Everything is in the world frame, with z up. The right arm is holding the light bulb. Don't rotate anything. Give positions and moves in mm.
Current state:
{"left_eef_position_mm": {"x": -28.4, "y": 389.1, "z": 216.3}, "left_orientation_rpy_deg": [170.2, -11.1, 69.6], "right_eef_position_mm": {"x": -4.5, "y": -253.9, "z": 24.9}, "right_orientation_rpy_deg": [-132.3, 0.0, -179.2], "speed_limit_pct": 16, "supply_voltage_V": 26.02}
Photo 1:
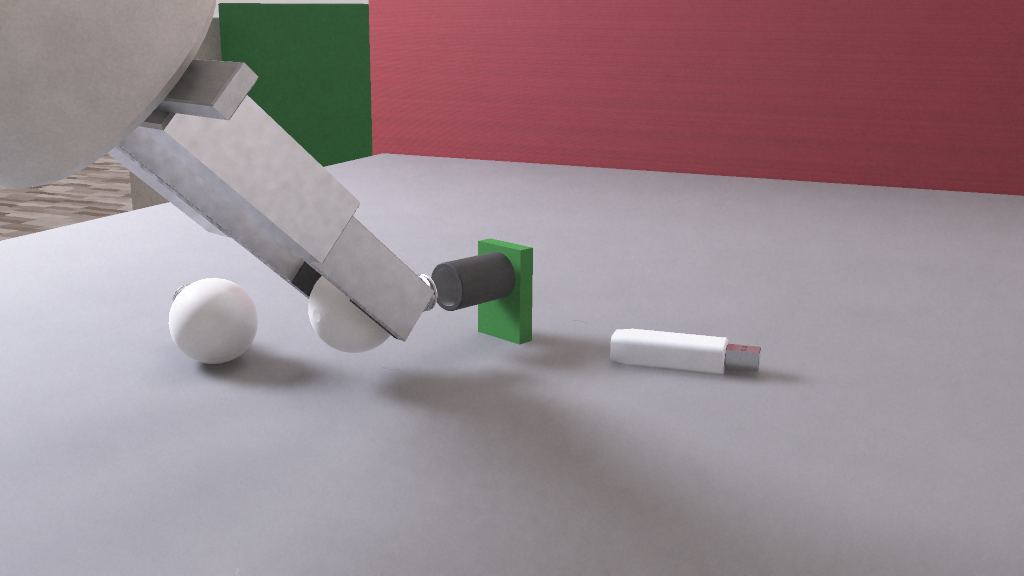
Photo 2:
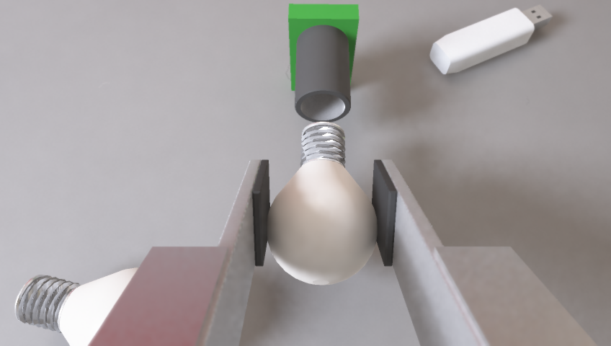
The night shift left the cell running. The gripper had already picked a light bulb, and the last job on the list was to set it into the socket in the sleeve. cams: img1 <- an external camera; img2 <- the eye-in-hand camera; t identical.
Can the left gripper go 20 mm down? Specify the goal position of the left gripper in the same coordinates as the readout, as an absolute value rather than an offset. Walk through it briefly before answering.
Now at {"x": -28.4, "y": 389.1, "z": 216.3}
Move by {"x": 0.0, "y": 0.0, "z": -20.0}
x: -28.4 + 0.0 = -28.4
y: 389.1 + 0.0 = 389.1
z: 216.3 - 20.0 = 196.3
Final answer: {"x": -28.4, "y": 389.1, "z": 196.3}
